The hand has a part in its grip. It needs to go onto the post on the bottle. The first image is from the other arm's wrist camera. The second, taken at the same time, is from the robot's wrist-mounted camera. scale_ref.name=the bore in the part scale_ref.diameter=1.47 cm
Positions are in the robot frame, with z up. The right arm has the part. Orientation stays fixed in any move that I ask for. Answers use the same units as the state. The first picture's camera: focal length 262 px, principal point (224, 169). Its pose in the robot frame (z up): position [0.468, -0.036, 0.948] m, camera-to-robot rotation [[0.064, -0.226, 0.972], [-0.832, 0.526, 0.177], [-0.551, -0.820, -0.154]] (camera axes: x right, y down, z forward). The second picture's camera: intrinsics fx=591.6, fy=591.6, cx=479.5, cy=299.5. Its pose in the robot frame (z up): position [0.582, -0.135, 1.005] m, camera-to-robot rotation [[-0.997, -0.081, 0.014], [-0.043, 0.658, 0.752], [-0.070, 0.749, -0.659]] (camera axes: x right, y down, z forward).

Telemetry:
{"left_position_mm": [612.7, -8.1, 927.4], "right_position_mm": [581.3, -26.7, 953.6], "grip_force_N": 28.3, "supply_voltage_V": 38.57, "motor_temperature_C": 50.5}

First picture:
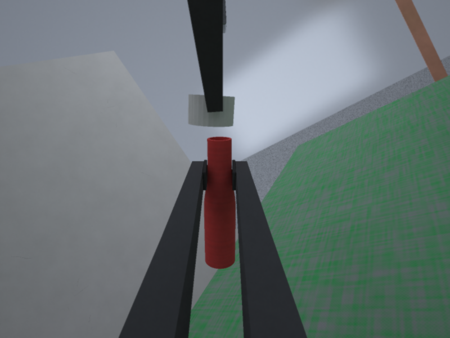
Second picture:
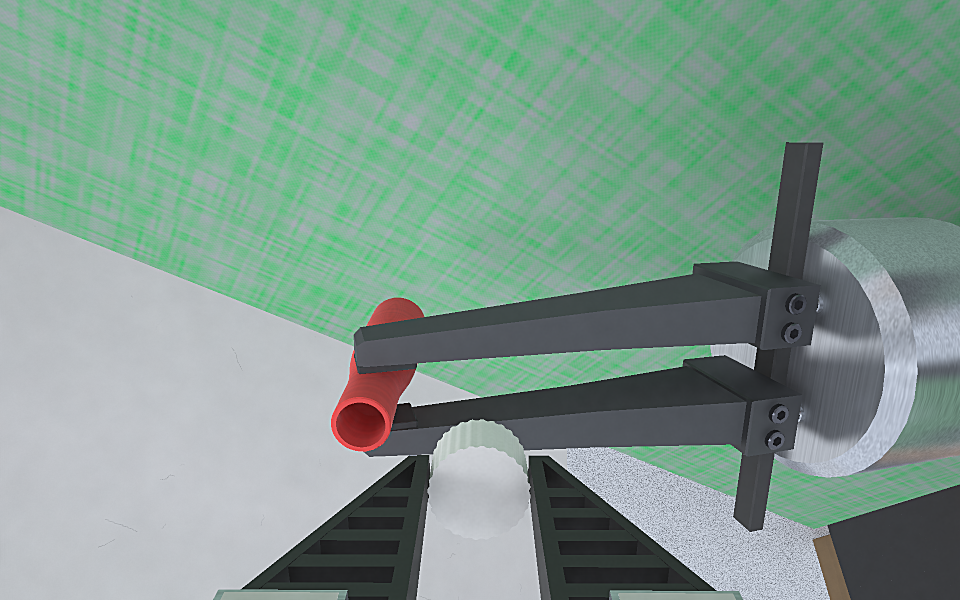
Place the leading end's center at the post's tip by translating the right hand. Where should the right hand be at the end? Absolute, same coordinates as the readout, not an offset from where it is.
[607.9, -23.0, 945.3]

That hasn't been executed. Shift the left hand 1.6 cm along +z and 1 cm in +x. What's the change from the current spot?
[10.0, 0.0, 16.0]
